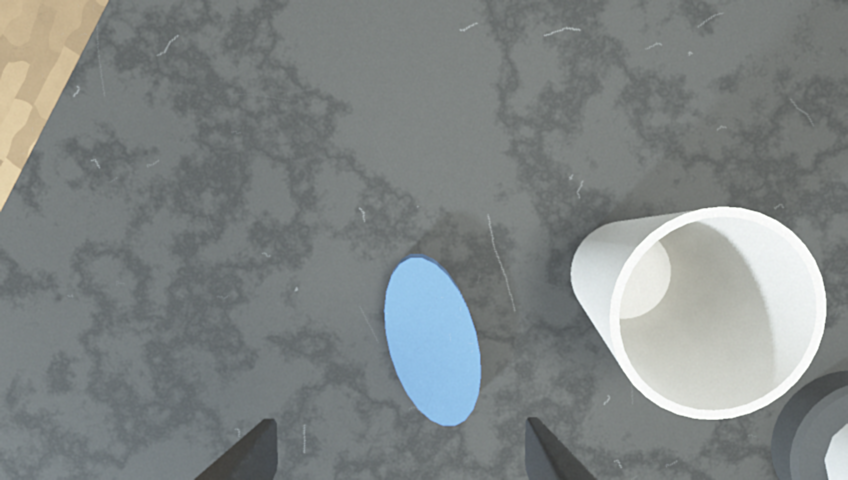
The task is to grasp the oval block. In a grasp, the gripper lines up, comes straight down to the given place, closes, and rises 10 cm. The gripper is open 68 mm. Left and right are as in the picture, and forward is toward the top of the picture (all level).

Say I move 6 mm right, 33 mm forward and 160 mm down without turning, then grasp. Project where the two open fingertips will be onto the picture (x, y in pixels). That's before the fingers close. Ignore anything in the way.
(361, 251) and (483, 251)

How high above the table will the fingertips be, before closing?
10 mm

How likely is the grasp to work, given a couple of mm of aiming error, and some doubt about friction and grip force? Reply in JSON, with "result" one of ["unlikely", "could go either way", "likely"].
{"result": "unlikely"}

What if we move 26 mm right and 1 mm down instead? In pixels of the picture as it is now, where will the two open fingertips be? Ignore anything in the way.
(371, 441) and (617, 440)
